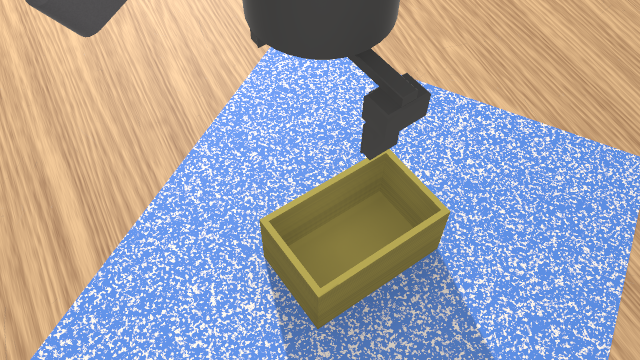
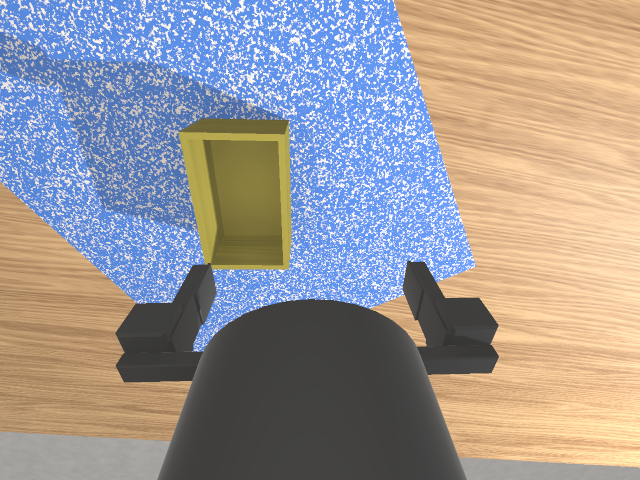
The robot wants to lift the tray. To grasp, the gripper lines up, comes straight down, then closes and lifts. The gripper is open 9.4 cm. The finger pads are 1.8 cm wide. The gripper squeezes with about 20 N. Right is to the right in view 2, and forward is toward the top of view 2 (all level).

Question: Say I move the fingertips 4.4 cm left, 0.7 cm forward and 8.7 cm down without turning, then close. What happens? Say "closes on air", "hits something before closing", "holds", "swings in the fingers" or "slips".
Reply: holds

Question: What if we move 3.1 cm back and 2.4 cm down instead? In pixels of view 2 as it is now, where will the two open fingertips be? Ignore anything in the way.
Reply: (233, 294) and (386, 291)

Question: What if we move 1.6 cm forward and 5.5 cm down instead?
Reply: (232, 202) and (384, 201)

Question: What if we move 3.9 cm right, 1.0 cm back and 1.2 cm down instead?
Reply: (295, 277) and (465, 274)

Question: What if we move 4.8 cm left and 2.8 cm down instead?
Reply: (141, 249) and (308, 247)
